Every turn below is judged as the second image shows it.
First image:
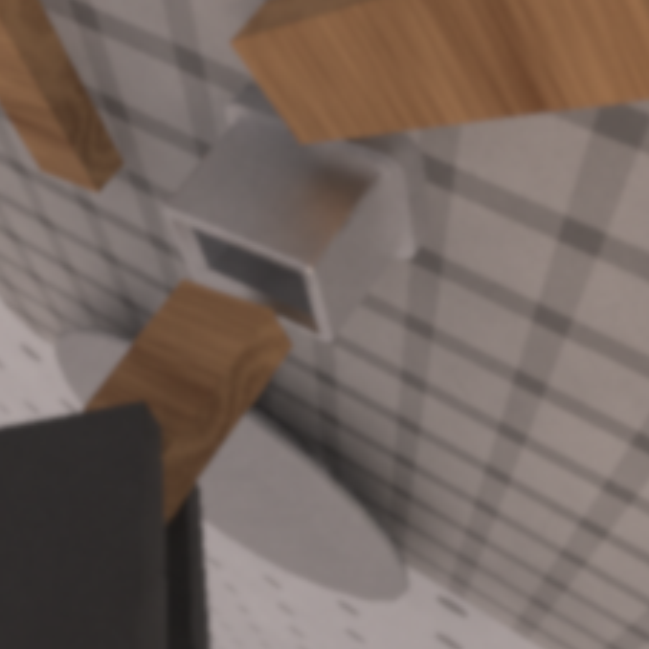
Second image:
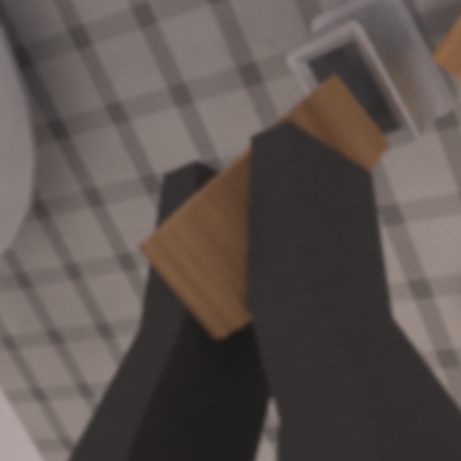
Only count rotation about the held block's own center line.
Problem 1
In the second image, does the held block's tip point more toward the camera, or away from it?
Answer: Away
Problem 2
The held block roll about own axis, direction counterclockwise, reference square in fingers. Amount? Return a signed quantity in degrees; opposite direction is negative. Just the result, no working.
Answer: 11
